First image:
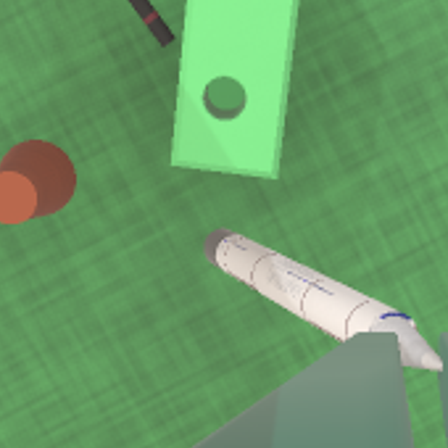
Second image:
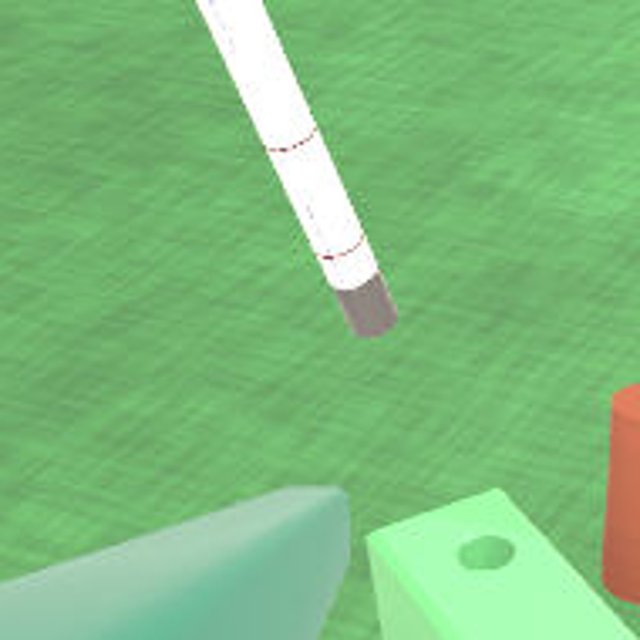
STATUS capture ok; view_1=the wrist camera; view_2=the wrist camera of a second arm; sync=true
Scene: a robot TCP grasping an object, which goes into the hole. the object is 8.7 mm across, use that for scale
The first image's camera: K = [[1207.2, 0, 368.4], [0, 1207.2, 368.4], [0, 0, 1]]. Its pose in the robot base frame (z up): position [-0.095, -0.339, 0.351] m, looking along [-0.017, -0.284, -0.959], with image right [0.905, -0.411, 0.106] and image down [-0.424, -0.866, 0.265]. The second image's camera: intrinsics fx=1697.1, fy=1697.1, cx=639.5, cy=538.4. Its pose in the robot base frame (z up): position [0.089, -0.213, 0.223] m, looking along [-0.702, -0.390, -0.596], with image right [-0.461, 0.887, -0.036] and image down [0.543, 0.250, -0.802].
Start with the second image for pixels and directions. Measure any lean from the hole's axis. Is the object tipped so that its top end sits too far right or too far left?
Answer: left
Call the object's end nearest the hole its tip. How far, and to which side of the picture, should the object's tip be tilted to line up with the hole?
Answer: 13° to the left
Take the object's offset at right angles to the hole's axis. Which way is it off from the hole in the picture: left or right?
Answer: Left
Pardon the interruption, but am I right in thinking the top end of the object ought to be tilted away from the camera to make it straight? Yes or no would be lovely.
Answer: Yes
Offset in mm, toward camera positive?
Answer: -28 mm
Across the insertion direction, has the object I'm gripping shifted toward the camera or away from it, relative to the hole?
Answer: It has shifted away from the camera.
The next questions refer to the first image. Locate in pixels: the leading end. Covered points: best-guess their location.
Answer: x=221, y=246
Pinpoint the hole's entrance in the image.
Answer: x=224, y=98
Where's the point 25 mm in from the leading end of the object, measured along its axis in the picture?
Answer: x=251, y=263
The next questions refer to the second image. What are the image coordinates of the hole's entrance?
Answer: x=485, y=551
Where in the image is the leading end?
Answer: x=376, y=325
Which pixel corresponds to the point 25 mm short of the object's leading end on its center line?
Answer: x=324, y=211
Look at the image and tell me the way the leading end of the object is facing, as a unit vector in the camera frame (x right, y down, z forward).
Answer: [0.23, 0.66, 0.71]
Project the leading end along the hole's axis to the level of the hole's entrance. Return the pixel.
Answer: x=398, y=471
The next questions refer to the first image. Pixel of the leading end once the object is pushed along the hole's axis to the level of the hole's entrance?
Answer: x=222, y=226
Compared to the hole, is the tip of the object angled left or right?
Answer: Left.
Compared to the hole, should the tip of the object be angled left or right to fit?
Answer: Right.
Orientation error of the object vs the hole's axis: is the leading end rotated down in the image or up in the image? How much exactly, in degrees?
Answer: down, 1 degree
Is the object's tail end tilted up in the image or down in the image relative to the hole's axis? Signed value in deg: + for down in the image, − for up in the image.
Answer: -1
